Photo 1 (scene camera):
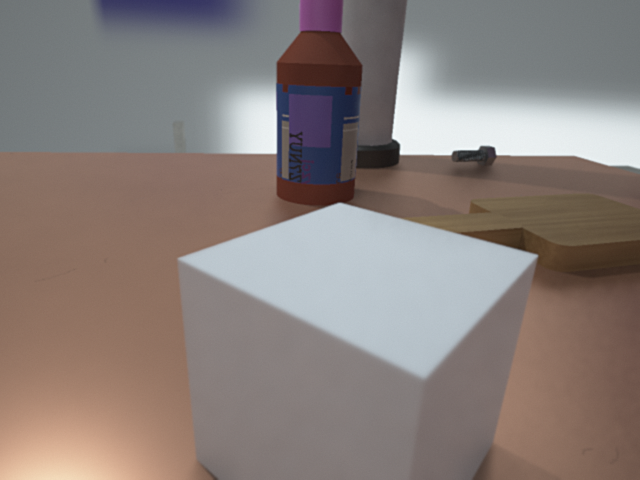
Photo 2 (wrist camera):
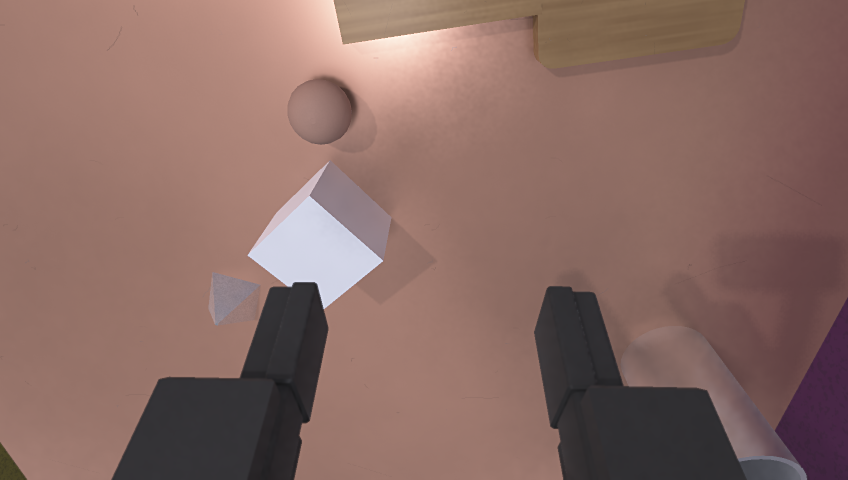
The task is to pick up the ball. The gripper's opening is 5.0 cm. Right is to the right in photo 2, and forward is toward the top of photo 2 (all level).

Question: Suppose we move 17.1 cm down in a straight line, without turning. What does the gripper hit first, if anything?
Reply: Nothing
